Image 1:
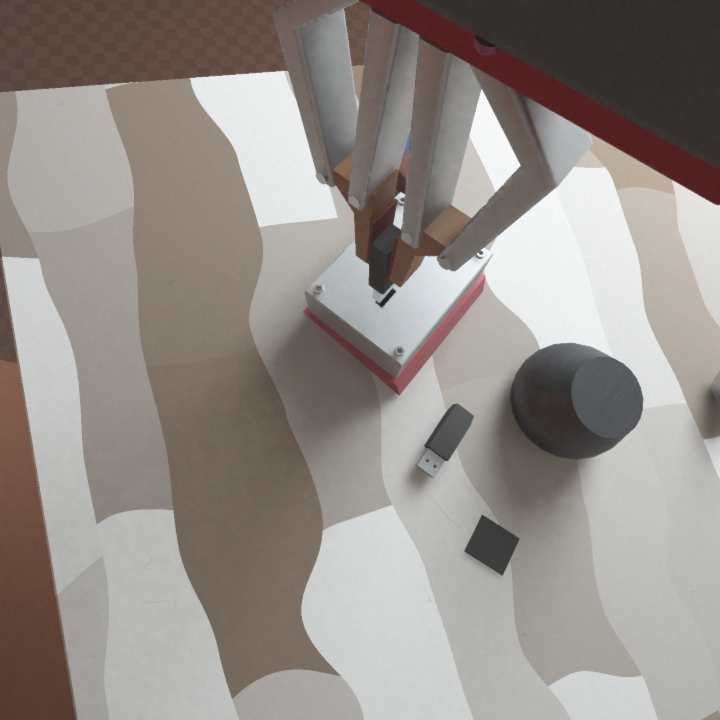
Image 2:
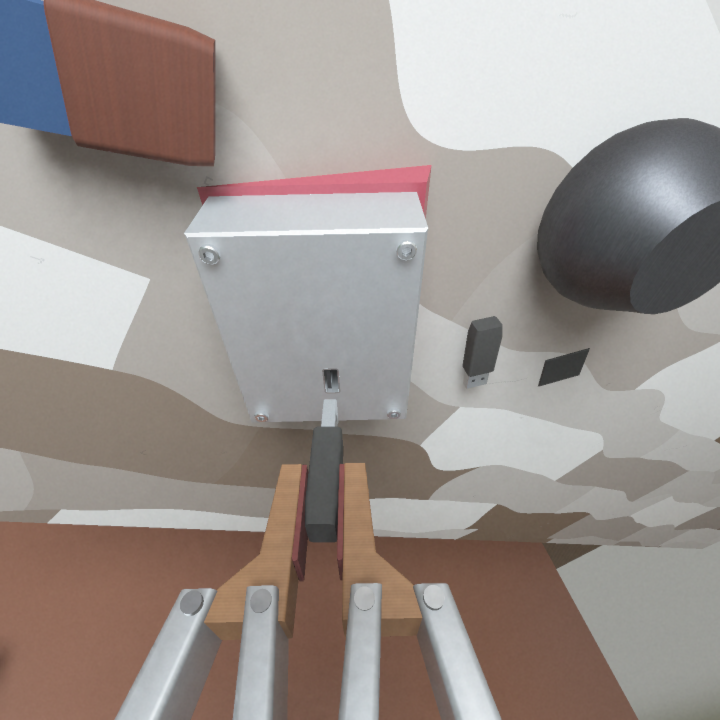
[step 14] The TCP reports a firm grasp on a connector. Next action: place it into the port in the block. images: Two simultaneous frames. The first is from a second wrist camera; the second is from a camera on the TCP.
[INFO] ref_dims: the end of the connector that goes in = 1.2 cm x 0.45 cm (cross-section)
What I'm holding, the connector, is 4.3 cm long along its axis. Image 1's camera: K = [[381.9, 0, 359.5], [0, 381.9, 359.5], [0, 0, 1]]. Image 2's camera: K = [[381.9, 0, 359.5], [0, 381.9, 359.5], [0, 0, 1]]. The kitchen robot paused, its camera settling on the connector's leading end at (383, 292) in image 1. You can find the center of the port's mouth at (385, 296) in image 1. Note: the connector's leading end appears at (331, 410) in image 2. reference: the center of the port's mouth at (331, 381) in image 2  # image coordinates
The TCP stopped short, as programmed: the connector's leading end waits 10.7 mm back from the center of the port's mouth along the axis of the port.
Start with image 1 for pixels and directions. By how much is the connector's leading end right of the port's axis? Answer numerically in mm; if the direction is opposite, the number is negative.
-1.6
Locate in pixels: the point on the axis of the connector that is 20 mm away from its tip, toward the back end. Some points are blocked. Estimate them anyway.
(385, 270)
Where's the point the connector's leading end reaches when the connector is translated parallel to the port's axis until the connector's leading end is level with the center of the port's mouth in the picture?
(381, 301)
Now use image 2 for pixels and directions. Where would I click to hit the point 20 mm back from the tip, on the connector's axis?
(327, 459)
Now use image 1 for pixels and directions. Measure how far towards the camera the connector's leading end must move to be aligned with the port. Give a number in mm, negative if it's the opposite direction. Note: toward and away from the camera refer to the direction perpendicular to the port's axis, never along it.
-3.0
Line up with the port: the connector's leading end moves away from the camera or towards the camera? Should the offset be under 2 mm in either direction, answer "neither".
away
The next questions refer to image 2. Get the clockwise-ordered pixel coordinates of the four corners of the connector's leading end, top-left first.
(323, 399), (336, 399), (338, 420), (326, 420)
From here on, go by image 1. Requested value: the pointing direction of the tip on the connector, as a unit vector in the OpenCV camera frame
[0.00, 0.31, 0.95]
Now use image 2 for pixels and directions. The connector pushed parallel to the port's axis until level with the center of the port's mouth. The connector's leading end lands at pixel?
(332, 387)
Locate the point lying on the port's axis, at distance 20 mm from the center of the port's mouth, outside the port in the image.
(329, 425)
